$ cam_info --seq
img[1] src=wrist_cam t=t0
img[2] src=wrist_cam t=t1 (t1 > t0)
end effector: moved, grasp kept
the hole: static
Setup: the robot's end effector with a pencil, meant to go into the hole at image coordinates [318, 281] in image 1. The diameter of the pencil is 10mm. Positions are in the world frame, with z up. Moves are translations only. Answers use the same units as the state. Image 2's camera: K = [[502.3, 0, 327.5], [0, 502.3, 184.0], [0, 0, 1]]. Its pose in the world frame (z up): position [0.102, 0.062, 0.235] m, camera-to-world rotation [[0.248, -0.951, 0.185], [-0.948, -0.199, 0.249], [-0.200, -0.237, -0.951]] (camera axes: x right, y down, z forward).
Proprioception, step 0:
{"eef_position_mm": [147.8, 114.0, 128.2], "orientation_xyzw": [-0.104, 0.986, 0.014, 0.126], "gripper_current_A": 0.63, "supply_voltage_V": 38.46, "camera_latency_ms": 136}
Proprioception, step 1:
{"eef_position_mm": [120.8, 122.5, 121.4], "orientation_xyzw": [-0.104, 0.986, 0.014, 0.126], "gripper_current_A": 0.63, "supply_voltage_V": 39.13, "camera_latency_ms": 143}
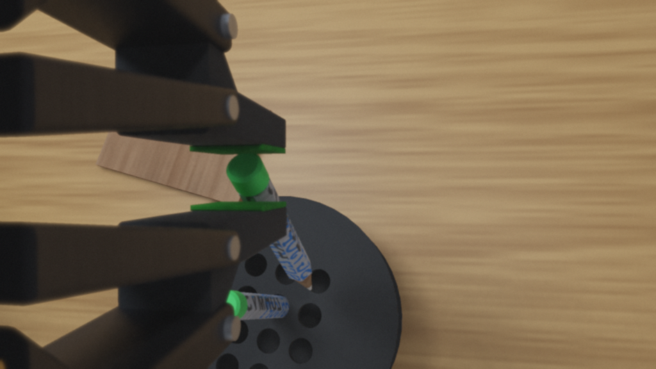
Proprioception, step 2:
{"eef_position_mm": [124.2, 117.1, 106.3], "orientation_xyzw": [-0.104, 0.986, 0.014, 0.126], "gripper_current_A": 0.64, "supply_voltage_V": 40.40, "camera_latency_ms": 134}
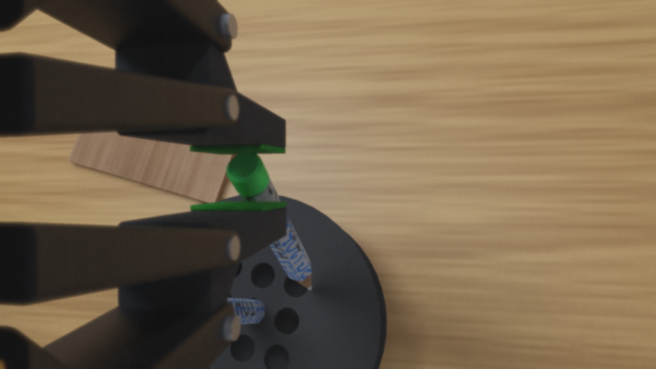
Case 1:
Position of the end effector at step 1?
[120.8, 122.5, 121.4]

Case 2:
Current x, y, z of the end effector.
[124.2, 117.1, 106.3]

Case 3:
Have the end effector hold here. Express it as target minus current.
[0.0, 0.0, 0.0]
